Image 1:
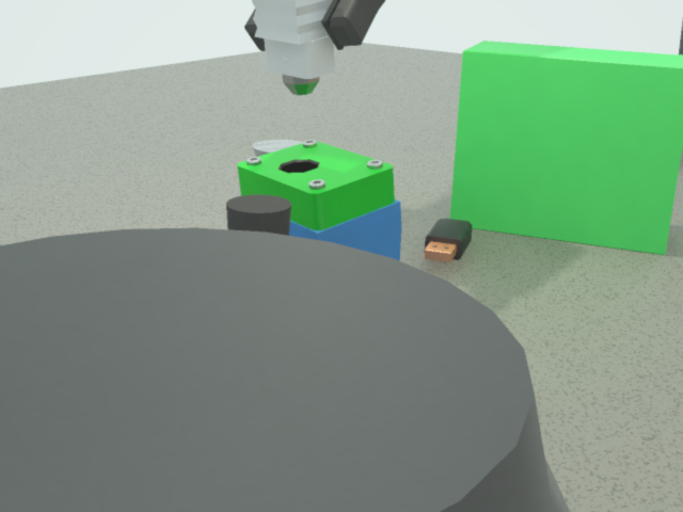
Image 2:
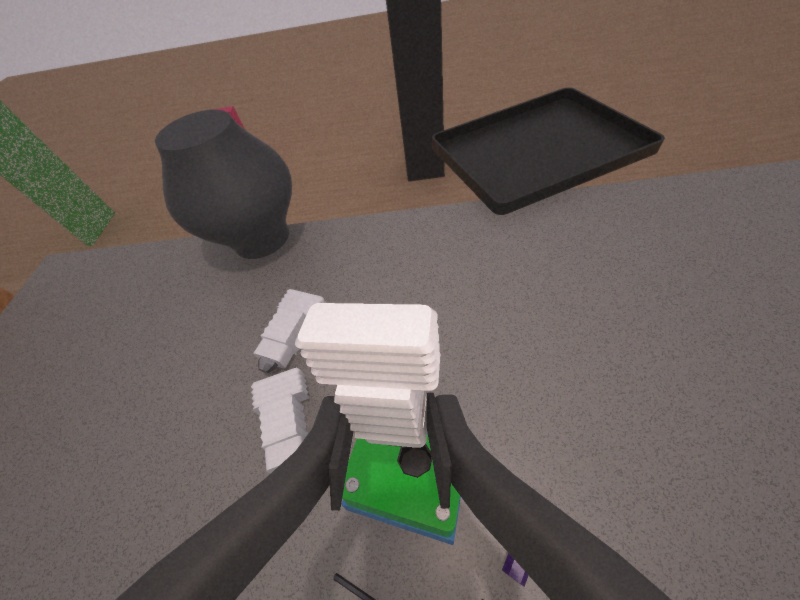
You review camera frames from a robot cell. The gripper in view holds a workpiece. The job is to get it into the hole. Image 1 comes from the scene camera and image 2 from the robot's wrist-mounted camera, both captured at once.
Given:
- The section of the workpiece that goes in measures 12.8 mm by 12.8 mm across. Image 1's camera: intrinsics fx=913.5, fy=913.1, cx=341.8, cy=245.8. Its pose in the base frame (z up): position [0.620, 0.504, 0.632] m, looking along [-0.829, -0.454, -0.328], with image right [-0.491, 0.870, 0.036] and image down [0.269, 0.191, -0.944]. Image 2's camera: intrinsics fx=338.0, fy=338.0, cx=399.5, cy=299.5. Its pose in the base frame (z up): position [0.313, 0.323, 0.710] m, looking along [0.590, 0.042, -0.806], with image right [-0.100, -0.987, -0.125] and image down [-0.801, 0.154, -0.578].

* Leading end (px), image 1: [302, 92]
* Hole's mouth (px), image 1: [299, 166]
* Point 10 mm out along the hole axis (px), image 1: [296, 139]
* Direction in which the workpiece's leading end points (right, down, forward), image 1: [0.04, 0.90, 0.44]
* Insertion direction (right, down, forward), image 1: [0.07, 0.91, 0.41]
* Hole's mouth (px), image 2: [415, 458]
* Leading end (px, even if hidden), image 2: [399, 433]
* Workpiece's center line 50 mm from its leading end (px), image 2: [376, 359]
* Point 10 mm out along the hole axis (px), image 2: [413, 449]
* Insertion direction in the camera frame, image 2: [0.09, 0.68, 0.73]
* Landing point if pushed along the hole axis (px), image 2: [405, 458]
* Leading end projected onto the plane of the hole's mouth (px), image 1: [308, 167]
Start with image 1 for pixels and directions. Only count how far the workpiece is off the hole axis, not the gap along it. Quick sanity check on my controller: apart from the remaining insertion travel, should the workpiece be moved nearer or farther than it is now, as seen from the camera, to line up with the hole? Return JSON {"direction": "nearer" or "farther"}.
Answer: {"direction": "farther"}
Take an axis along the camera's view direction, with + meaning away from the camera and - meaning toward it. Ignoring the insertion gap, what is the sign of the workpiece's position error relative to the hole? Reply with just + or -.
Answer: -
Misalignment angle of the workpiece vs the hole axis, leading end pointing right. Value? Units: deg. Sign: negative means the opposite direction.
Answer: -1
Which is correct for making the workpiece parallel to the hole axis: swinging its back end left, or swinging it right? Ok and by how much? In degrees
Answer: Left, 1°
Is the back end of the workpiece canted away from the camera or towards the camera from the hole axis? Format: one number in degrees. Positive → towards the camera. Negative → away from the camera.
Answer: 2
